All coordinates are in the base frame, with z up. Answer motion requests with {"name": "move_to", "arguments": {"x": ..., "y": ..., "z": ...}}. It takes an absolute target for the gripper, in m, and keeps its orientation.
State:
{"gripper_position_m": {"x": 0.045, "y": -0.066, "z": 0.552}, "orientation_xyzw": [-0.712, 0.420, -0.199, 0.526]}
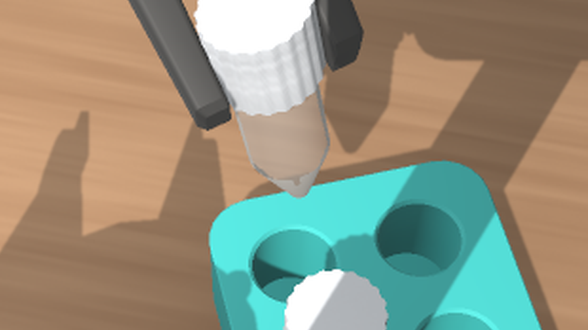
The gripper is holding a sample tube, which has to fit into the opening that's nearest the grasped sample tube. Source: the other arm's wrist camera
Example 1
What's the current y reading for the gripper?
-0.066
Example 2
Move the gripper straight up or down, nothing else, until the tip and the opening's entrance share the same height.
{"name": "move_to", "arguments": {"x": 0.045, "y": -0.066, "z": 0.528}}
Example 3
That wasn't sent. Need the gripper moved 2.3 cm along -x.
{"name": "move_to", "arguments": {"x": 0.022, "y": -0.066, "z": 0.552}}
